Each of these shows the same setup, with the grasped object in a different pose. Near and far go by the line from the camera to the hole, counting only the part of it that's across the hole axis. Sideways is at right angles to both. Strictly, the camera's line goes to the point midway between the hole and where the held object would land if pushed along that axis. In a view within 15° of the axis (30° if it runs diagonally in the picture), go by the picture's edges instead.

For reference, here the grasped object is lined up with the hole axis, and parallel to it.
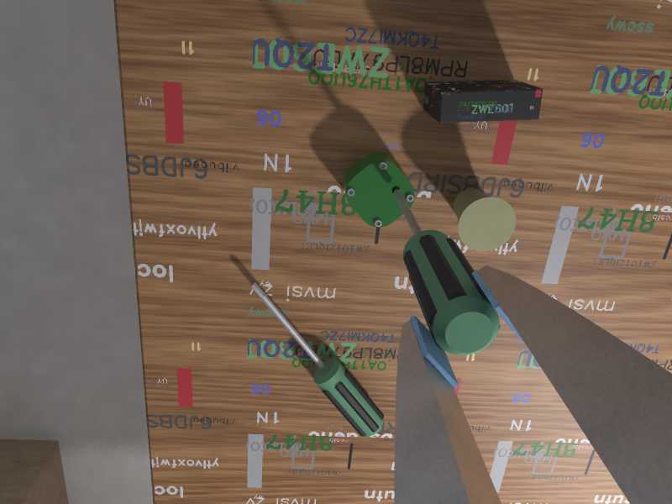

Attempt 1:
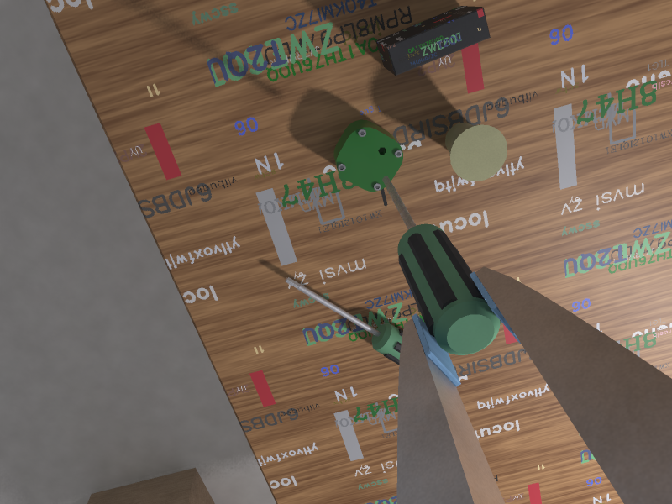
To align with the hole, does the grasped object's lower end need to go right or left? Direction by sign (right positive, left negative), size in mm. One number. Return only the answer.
5.9
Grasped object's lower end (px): (385, 179)
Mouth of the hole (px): (382, 150)
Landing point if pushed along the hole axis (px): (379, 167)
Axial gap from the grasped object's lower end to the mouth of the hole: 22.7 mm

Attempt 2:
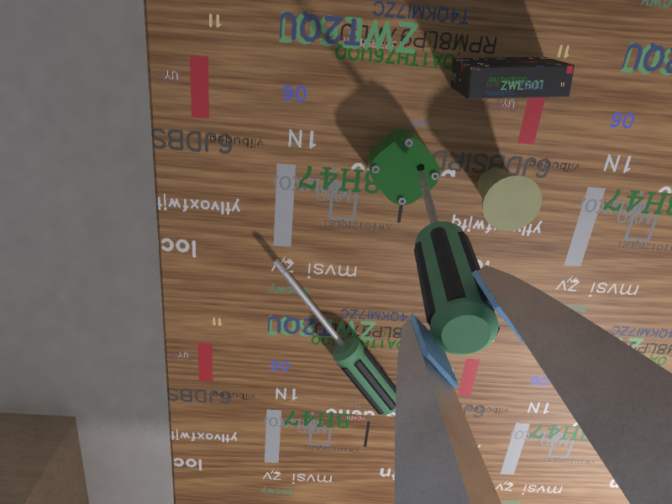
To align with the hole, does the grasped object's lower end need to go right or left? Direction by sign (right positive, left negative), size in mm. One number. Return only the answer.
1.4
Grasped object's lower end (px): (421, 173)
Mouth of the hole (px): (420, 167)
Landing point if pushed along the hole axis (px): (418, 169)
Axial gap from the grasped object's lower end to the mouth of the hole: 8.5 mm

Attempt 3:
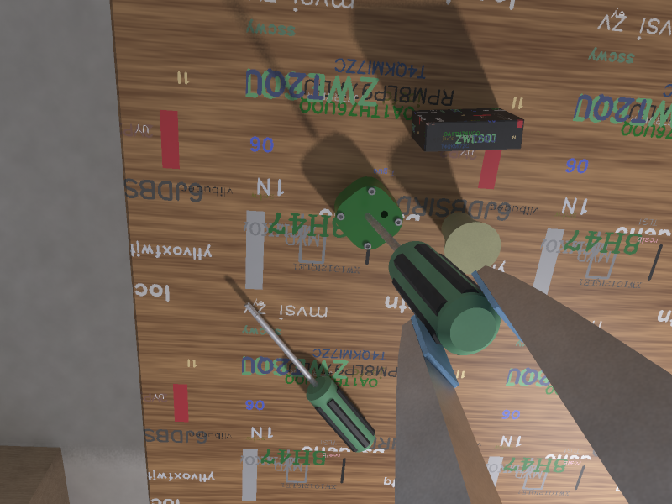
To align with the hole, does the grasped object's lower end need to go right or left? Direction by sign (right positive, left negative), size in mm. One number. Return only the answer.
9.2
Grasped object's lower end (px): (367, 216)
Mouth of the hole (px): (384, 214)
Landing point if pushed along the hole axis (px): (365, 210)
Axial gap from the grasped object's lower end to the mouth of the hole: 9.6 mm

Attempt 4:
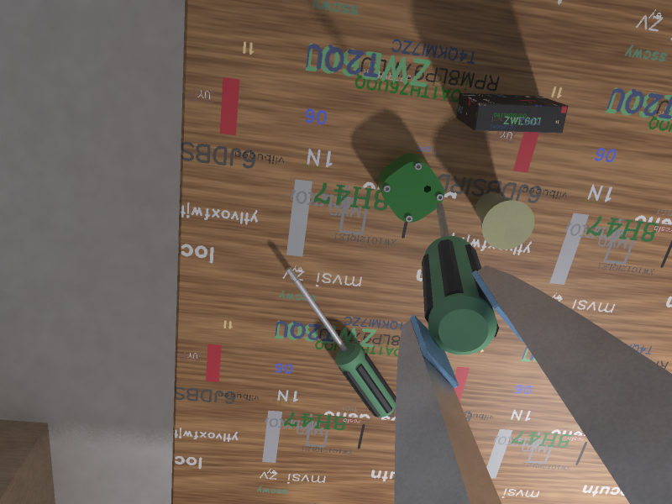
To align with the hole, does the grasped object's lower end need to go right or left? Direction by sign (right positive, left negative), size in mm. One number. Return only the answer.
0.7
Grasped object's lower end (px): (439, 205)
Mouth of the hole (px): (427, 189)
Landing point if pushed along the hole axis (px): (426, 187)
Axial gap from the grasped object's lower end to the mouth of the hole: 34.9 mm

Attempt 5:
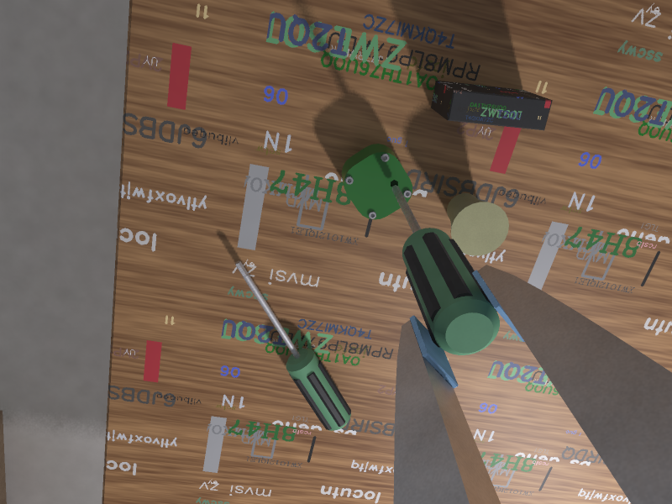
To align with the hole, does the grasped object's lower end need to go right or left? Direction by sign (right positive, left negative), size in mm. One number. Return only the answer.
0.6
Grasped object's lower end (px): (395, 188)
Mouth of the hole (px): (394, 183)
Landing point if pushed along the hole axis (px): (393, 185)
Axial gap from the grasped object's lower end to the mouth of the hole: 4.4 mm

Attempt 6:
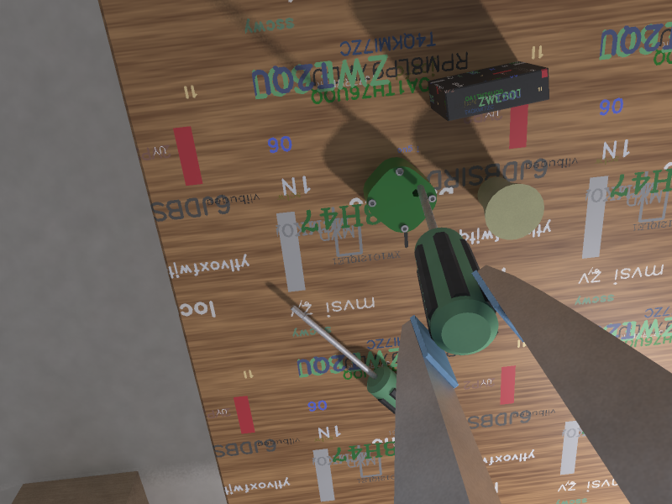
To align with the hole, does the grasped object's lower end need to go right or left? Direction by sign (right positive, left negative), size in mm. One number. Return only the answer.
-1.4
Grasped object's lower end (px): (420, 187)
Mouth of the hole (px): (416, 193)
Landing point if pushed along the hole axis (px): (419, 186)
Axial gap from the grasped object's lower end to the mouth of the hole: 2.4 mm

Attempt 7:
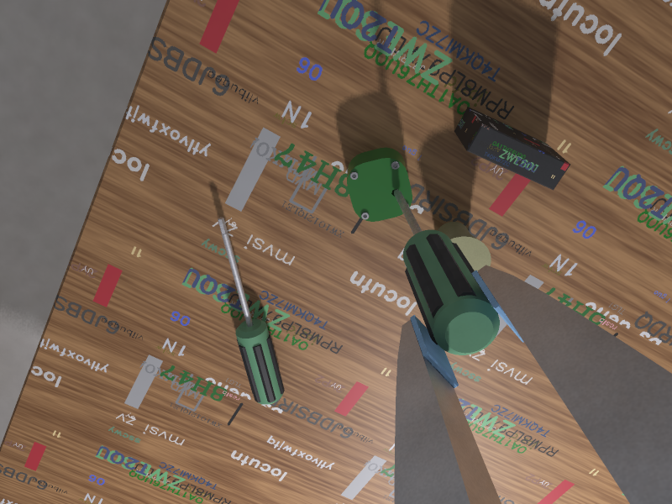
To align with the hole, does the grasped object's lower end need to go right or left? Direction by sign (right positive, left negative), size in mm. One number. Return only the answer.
-0.8
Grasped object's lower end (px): (397, 192)
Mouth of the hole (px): (395, 192)
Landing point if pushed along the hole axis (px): (396, 191)
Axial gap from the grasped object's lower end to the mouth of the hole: 1.6 mm
